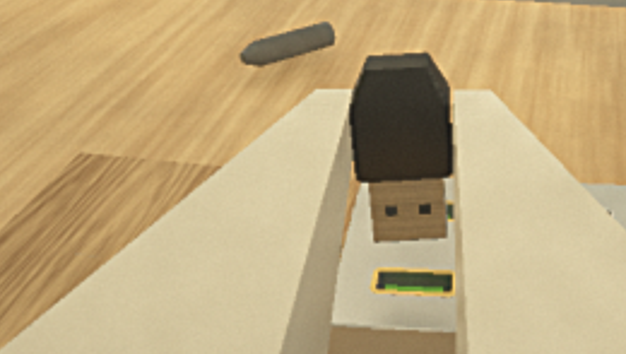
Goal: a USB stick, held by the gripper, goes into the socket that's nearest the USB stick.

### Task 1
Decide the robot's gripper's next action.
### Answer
Tilt the USB stick's rear end 4° to the right and 2° nearer to the camera, pivoting on its lower end. Turn it 4° clockwise, as seen from its rear end. Shift the USB stick 1 mm to the right. Then slide it straight in.
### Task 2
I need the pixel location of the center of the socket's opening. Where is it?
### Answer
(414, 281)
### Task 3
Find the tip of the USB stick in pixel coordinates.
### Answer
(411, 233)
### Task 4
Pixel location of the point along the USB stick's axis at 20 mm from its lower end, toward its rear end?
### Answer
(402, 121)
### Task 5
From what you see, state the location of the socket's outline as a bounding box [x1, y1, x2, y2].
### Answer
[374, 270, 453, 293]
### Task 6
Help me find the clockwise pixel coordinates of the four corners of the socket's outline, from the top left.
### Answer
(378, 270), (453, 273), (451, 293), (374, 289)
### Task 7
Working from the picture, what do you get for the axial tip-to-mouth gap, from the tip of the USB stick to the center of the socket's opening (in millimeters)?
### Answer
10
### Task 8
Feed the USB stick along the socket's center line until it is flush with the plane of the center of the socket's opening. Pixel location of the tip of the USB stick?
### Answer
(411, 283)
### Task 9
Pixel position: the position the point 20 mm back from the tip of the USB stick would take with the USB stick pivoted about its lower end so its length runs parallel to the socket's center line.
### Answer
(411, 123)
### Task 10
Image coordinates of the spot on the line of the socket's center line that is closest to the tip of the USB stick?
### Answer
(414, 232)
